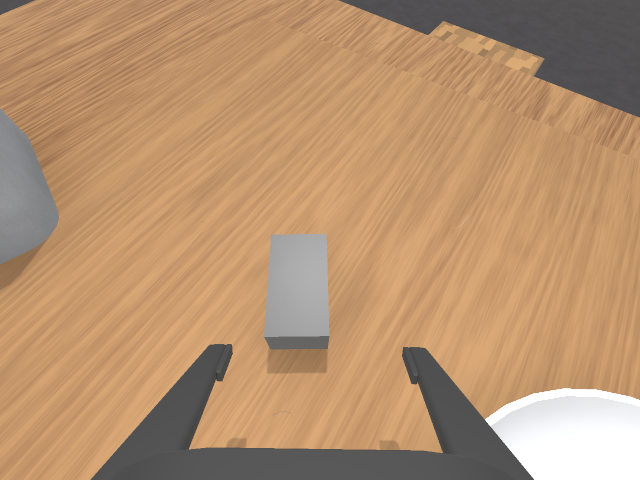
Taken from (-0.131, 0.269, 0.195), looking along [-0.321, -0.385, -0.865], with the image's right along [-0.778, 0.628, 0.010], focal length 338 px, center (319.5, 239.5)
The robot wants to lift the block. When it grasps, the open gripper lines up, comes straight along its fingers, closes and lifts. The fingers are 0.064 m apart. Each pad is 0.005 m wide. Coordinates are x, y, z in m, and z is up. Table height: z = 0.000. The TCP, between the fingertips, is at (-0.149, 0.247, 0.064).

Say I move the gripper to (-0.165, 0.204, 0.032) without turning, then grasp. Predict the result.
The fingers miss it, and close on air.

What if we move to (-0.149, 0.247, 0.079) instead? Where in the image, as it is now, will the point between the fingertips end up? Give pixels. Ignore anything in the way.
(317, 340)

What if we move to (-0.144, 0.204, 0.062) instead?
(245, 278)
